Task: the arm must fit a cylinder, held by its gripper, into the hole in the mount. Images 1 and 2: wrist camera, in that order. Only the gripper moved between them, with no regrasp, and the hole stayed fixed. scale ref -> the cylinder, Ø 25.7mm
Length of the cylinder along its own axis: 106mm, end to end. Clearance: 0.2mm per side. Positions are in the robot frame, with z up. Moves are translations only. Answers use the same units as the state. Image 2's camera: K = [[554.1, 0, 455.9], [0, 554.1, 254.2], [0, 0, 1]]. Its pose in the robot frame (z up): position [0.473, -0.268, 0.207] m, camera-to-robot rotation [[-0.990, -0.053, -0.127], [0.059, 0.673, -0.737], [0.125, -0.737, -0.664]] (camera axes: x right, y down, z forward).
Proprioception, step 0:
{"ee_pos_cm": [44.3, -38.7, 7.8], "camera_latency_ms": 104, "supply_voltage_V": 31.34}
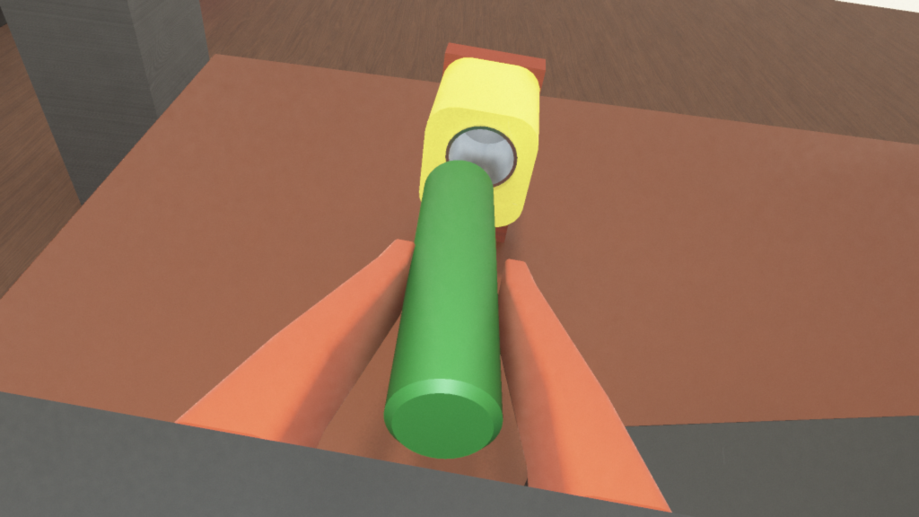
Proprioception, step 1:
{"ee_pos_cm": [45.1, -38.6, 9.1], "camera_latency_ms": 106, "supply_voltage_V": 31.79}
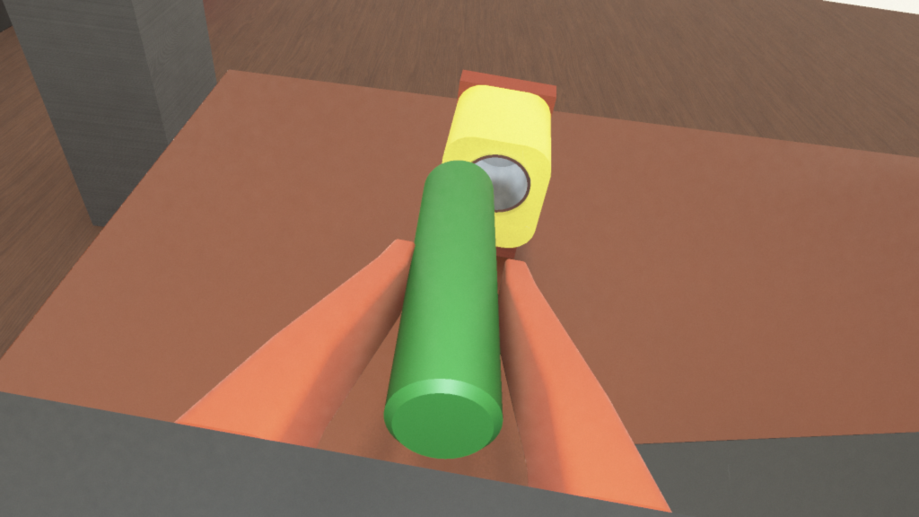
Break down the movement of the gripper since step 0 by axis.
[0.8, 0.1, 1.3]
